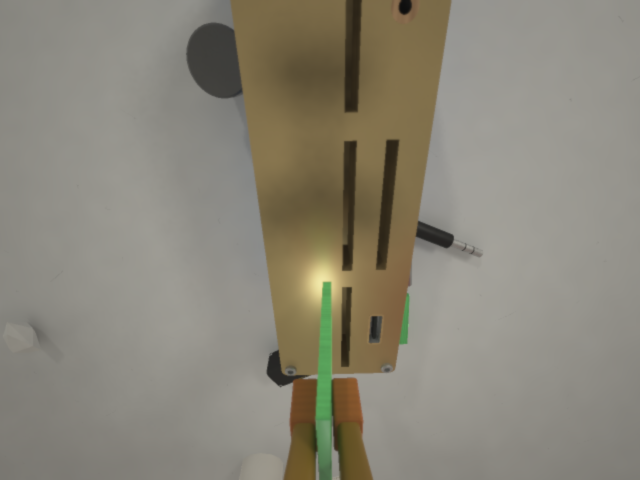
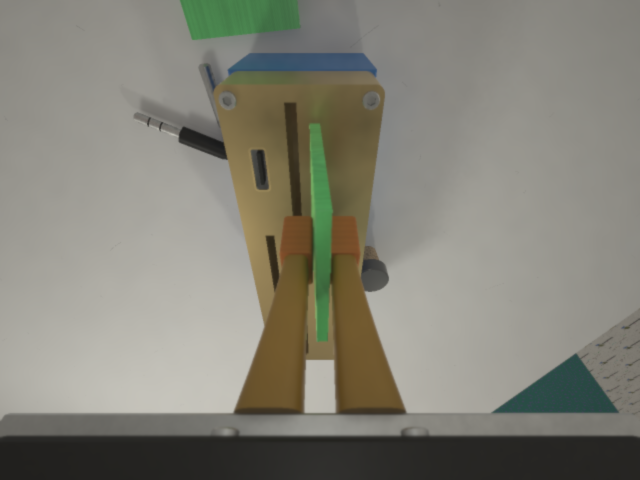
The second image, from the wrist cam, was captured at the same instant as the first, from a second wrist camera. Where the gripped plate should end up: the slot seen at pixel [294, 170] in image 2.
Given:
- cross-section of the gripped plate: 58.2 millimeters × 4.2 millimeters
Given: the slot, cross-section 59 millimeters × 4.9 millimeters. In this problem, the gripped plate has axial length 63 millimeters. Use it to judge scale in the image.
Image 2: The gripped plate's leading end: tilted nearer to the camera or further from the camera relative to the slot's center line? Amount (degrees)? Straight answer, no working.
0°
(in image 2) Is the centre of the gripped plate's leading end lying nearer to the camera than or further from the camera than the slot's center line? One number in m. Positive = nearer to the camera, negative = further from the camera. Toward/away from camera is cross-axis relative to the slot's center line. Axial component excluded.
-0.0056
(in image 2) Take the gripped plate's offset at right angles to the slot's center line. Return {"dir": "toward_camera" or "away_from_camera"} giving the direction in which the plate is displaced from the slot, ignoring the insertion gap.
{"dir": "away_from_camera"}
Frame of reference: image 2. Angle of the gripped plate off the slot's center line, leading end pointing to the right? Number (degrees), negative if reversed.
-3
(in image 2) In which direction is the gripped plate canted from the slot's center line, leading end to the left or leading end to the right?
left
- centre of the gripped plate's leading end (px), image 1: [327, 326]
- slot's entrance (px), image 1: [345, 330]
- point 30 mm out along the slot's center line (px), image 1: [351, 381]
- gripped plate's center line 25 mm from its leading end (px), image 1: [326, 368]
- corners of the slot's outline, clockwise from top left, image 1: [341, 287], [351, 286], [349, 366], [340, 366]
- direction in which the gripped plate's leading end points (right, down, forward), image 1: [0.04, -0.48, 0.88]
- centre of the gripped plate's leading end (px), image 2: [315, 186]
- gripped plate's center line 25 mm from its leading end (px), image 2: [317, 217]
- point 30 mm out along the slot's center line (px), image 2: [289, 206]
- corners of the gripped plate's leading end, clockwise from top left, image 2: [309, 123], [319, 123], [319, 234], [312, 235]
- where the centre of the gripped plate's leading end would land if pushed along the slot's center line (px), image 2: [315, 183]
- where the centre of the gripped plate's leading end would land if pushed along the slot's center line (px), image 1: [327, 321]
